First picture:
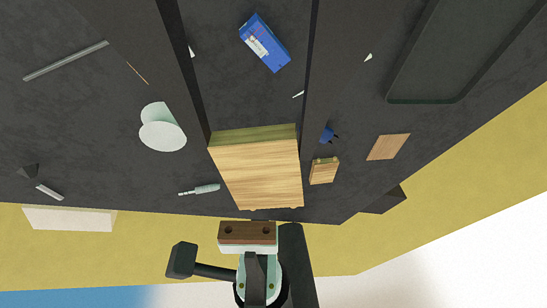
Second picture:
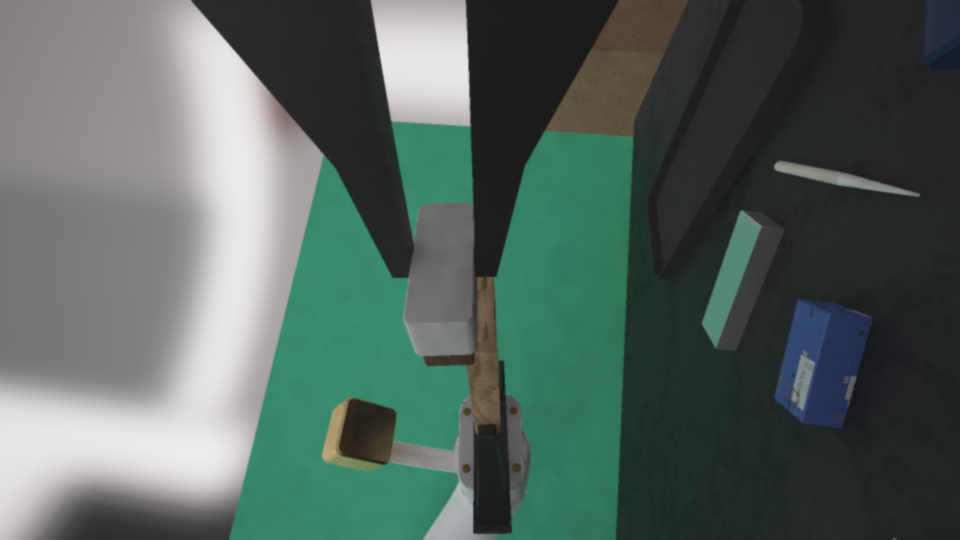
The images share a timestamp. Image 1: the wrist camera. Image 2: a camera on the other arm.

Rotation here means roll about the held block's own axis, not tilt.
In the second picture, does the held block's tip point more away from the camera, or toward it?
Toward
